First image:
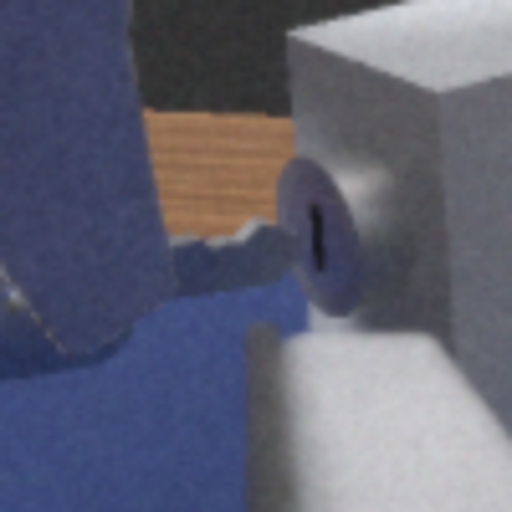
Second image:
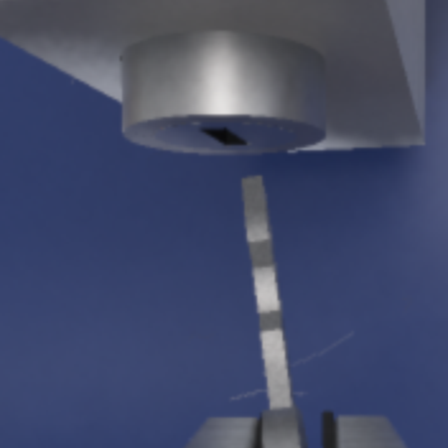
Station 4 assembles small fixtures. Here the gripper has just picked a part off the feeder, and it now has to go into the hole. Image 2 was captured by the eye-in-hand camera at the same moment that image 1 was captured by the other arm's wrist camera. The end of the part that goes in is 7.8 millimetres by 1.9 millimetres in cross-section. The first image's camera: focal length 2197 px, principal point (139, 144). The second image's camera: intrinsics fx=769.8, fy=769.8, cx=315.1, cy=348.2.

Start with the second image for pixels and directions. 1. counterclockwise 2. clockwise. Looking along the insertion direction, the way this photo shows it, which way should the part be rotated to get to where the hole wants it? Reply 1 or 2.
1
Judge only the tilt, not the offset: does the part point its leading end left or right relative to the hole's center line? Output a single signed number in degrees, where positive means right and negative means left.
-6
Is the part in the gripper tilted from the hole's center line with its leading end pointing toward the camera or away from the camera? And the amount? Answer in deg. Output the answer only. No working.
Away, 13 deg
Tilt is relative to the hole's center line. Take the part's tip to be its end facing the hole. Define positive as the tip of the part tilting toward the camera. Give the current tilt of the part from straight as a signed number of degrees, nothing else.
-13
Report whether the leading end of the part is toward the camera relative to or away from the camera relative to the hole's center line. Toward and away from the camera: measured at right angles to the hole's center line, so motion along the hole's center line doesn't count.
Toward
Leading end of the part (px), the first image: (296, 246)
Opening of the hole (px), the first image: (317, 237)
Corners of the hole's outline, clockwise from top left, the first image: (309, 200), (320, 206), (326, 274), (315, 268)
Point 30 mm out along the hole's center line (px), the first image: (87, 303)
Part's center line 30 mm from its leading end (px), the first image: (81, 277)
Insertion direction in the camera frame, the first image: [0.89, -0.23, 0.39]
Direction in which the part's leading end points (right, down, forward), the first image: [0.81, -0.08, 0.59]
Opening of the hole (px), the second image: (226, 136)
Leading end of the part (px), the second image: (252, 181)
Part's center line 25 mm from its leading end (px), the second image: (287, 440)
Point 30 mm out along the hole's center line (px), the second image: (231, 440)
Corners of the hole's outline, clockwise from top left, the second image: (198, 128), (225, 127), (251, 144), (226, 145)
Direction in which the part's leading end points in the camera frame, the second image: [-0.14, -0.98, 0.14]
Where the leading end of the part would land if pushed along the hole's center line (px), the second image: (252, 133)
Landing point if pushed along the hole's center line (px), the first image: (330, 236)
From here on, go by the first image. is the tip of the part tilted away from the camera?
yes
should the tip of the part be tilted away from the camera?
no
